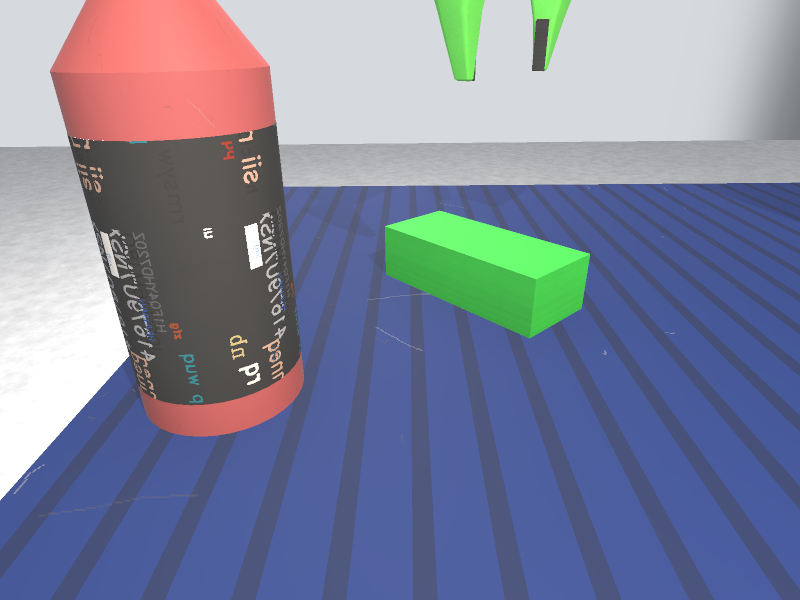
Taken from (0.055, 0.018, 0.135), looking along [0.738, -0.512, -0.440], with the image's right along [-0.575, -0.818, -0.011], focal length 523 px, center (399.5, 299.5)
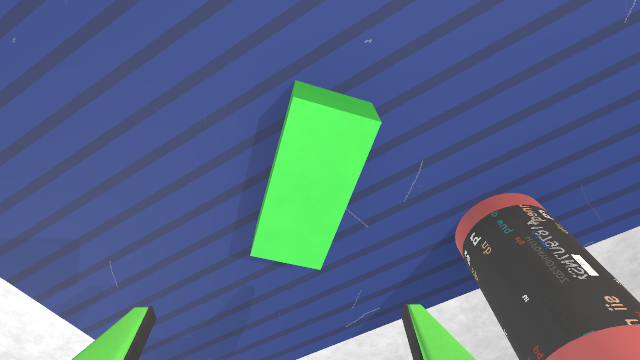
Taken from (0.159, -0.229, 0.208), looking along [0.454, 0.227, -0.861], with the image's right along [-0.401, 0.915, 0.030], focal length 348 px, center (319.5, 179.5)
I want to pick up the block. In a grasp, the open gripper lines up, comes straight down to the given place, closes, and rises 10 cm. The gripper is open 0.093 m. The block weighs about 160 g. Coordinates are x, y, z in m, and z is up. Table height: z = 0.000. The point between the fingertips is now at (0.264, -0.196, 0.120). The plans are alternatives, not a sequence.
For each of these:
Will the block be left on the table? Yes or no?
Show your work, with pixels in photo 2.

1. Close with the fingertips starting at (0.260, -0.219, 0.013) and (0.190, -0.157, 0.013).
Open fingertips: (260, 154) and (402, 90)
Their height above the table: 0.013 m
Way in: clear.
The fingers overlap it by 0.020 m from their tips.
They meet a corner or a slope.
That's too steep for friction to hold.
Answer: Yes

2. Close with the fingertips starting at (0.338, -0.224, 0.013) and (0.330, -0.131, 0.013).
Open fingertips: (218, 241) and (339, 270)
Their height above the table: 0.013 m
Way in: clear.
Between the pads: nothing. They close 0.009 m to the side of it.
Answer: Yes

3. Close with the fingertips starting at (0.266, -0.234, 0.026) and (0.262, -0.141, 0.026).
Open fingertips: (228, 163) and (371, 209)
Their height above the table: 0.026 m
Way in: clear.
The fingers overlap it by 0.007 m from their tips.
Width at the pads: 0.049 m
Once gripped, the pads press on it about 5° from head-on.
Weight: about 160 g
Center of mass: (308, 182), 0.001 m horizontally from the middle of where it's gripped
The pads can hold that.
Answer: No

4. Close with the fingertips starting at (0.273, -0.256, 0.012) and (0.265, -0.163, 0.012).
Open fingertips: (195, 150) and (337, 190)
Their height above the table: 0.012 m
Way in: a finger hits the block at (341, 203).
Answer: Yes

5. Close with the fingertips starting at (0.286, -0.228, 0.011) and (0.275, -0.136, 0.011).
Open fingertips: (233, 180) and (366, 212)
Their height above the table: 0.011 m
Way in: clear.
The fingers overlap it by 0.022 m from their tips.
Width at the pads: 0.048 m
Once gripped, the pads press on it head-on.
Weight: about 160 g
Center of mass: (308, 182), 0.016 m horizontally from the middle of where it's gripped
The pads can hold that.
Answer: No

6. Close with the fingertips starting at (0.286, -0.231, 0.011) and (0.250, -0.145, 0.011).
Open fingertips: (229, 179) and (370, 180)
Their height above the table: 0.011 m
Way in: clear.
The fingers overlap it by 0.022 m from their tips.
Width at the pads: 0.051 m
Once gripped, the pads press on it about 15° from head-on.
Weight: about 160 g
Center of mass: (308, 182), 0.002 m horizontally from the middle of where it's gripped
The pads can hold that.
Answer: No

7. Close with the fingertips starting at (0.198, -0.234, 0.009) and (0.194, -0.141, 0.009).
Open fingertips: (271, 46) and (420, 106)
Their height above the table: 0.009 m
Way in: clear.
Between the pads: nothing. They close 0.007 m to the side of it.
Answer: Yes

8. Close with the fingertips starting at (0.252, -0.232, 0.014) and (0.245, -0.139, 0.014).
Open fingertips: (242, 136) and (383, 178)
Their height above the table: 0.014 m
Way in: clear.
The fingers overlap it by 0.019 m from their tips.
Width at the pads: 0.048 m
Once gripped, the pads press on it head-on.
Weight: about 160 g
Center of mass: (308, 182), 0.016 m horizontally from the middle of where it's gripped
The pads can hold that.
Answer: No
